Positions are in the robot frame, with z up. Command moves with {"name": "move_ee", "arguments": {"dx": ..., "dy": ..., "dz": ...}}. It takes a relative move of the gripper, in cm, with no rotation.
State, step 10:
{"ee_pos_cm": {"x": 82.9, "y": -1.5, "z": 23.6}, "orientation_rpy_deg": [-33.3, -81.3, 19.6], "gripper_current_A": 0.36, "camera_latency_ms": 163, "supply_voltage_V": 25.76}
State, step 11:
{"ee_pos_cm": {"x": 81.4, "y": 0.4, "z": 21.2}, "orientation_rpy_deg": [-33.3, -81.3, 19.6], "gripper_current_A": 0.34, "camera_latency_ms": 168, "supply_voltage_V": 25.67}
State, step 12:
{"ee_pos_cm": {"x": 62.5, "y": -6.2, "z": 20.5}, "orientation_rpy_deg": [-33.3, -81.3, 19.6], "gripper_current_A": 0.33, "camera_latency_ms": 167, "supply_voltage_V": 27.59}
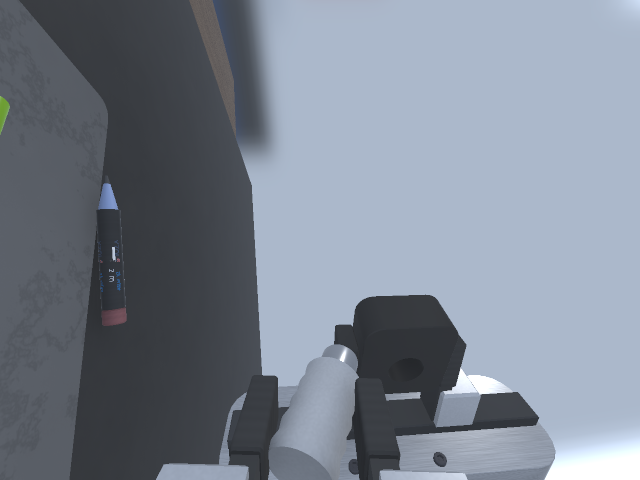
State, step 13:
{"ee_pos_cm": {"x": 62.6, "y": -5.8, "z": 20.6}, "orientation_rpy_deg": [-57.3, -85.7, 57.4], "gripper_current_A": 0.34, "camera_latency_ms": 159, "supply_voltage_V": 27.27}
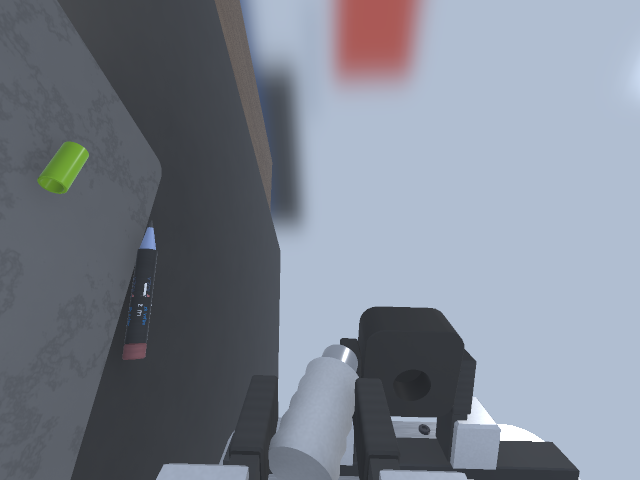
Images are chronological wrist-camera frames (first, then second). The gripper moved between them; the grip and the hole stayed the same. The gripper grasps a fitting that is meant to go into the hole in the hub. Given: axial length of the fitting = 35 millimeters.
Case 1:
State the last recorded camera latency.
159 ms
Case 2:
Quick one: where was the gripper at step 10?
{"x": 82.9, "y": -1.5, "z": 23.6}
